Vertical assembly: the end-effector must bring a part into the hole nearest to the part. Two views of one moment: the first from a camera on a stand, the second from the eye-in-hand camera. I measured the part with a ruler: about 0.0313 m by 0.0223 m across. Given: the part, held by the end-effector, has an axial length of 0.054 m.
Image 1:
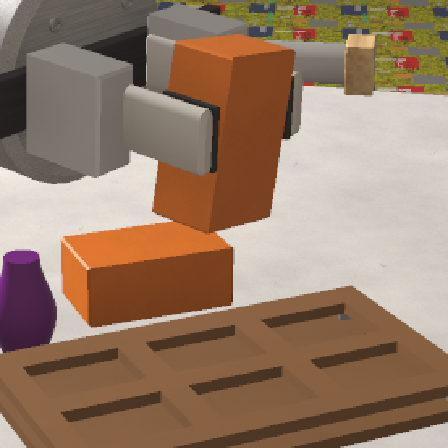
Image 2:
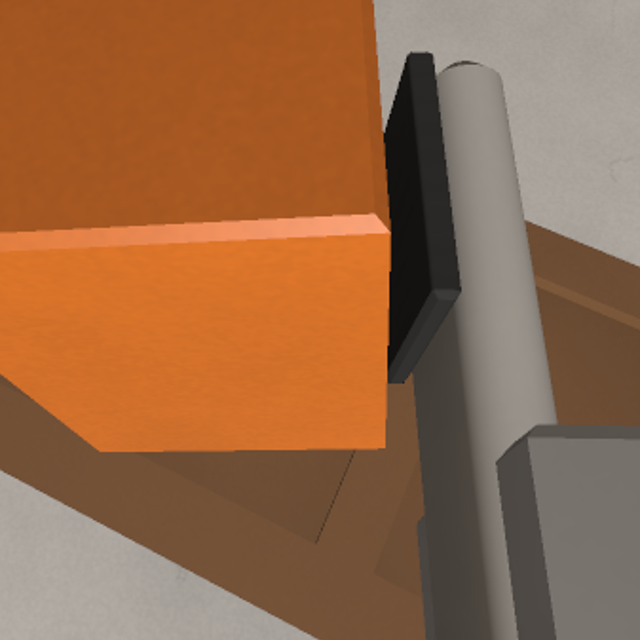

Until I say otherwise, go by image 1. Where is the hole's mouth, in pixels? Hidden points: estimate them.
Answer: [206, 347]
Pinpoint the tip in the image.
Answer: [211, 216]
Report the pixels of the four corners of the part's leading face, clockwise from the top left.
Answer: [155, 213], [214, 199], [266, 218], [207, 233]
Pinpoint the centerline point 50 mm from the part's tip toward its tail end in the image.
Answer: [234, 59]
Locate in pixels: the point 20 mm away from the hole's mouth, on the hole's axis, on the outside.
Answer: [206, 290]
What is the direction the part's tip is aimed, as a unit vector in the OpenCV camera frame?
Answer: [-0.12, 0.95, 0.30]
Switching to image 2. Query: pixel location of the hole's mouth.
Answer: [252, 427]
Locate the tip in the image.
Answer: [241, 354]
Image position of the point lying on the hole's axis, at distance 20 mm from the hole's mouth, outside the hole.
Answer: [253, 401]
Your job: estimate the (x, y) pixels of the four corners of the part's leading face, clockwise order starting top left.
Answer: [123, 276], [366, 266], [377, 442], [109, 446]
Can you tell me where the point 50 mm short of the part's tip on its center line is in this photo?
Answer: [138, 116]
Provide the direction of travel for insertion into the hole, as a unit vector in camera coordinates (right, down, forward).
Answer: [0.02, 0.41, 0.91]
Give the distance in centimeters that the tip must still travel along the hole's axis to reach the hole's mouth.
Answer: 4.48 cm
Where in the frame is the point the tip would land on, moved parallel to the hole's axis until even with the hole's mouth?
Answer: [243, 425]
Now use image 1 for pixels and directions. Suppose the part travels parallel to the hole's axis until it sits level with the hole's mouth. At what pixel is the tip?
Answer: [209, 346]
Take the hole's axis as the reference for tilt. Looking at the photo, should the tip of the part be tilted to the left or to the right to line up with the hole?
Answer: To the right.
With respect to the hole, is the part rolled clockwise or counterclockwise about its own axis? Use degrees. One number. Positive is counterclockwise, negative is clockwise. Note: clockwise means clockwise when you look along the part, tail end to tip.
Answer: +25
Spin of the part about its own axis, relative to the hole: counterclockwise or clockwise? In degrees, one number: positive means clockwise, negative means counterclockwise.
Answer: -25
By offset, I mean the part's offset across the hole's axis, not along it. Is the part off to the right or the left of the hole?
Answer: It's off to the right.
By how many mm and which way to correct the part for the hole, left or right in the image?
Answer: 1.2 mm left
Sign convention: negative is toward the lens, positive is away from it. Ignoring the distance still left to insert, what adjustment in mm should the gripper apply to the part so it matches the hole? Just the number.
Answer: -1.0
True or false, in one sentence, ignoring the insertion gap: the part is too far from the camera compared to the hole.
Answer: True, it is too far from the camera.
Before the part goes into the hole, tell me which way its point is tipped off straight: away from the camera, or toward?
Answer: Toward
